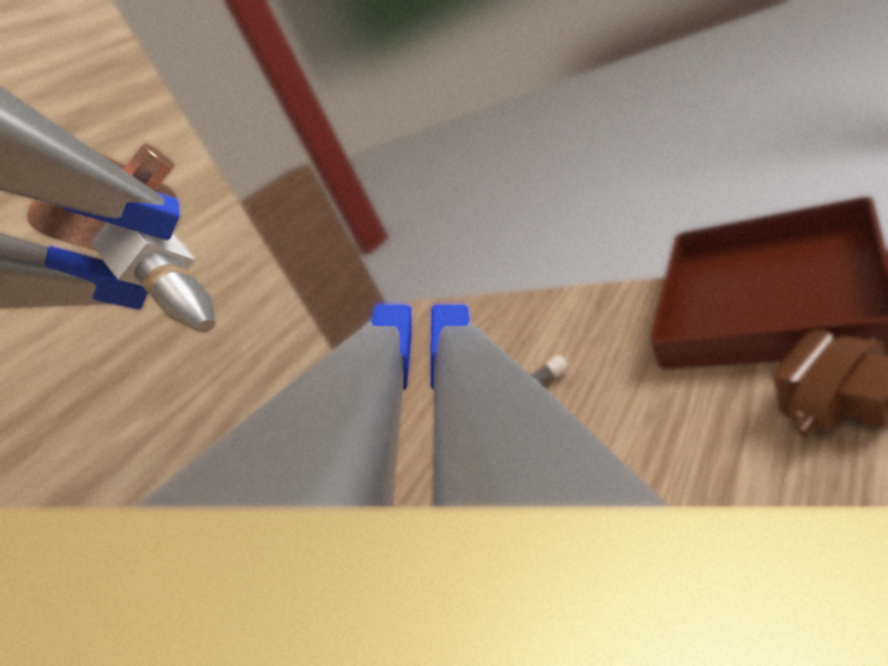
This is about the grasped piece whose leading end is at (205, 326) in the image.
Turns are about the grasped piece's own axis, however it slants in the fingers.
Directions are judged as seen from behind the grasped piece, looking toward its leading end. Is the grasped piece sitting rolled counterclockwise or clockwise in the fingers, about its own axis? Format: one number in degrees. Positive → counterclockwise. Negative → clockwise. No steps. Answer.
19

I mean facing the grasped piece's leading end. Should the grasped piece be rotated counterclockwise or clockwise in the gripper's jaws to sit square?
counterclockwise

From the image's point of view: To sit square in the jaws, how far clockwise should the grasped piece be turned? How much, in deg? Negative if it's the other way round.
-19

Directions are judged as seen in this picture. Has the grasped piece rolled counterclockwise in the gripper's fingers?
no
